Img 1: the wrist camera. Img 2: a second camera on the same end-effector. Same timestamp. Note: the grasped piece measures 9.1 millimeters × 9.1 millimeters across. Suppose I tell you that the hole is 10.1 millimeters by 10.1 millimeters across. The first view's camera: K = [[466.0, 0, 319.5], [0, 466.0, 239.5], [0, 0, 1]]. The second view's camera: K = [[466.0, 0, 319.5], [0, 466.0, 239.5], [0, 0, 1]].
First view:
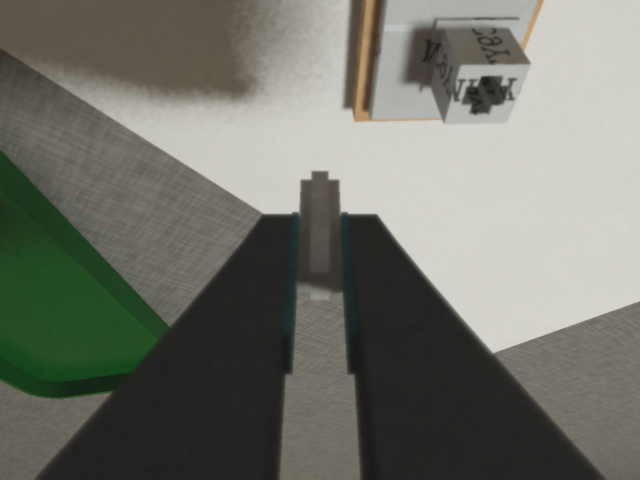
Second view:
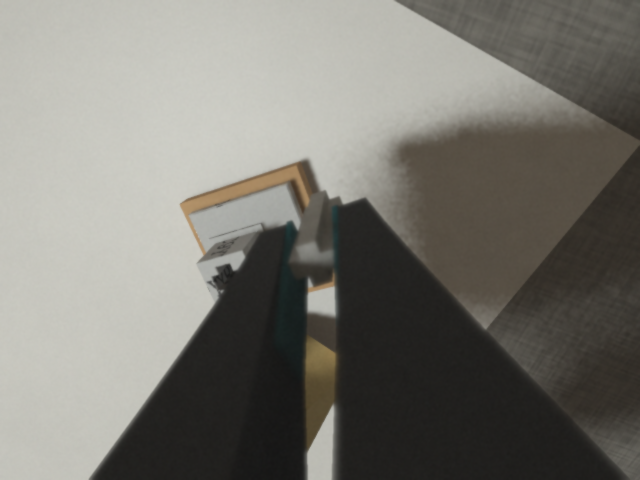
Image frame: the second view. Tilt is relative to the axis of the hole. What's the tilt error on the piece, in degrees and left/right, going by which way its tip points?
4.8° left

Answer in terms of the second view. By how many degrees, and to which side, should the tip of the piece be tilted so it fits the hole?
4.8° to the right

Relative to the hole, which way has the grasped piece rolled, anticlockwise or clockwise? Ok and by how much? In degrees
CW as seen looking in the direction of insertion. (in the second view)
1.2° anticlockwise

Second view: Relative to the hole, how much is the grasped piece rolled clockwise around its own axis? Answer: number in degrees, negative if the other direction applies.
-1.2

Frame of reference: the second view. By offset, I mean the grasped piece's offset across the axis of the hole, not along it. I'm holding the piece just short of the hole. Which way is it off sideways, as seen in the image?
Right.

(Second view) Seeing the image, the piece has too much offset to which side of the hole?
The right

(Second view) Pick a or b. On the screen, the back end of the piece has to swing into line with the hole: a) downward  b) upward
b

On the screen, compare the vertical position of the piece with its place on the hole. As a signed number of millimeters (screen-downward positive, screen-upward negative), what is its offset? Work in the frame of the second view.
-29 mm

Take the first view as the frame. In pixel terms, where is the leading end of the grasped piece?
(319, 185)

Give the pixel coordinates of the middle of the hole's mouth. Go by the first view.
(485, 95)

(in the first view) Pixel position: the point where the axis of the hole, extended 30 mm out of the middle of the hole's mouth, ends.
(529, 187)

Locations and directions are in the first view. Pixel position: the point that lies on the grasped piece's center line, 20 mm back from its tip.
(319, 248)

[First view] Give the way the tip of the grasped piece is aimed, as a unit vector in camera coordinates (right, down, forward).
[0.00, -0.74, 0.67]

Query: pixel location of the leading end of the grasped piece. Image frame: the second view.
(325, 208)

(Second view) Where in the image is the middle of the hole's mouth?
(229, 280)

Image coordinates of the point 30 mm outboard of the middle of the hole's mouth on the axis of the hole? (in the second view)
(188, 335)

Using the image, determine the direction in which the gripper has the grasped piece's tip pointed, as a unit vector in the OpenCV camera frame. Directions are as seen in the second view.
[0.08, -0.42, 0.91]

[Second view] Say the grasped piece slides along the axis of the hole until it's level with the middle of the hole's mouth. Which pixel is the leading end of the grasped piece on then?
(331, 195)

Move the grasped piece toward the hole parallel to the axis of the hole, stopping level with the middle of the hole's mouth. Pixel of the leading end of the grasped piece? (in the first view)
(317, 153)

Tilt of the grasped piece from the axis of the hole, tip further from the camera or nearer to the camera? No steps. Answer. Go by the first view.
Further

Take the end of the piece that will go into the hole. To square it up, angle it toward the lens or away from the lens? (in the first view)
Toward the lens
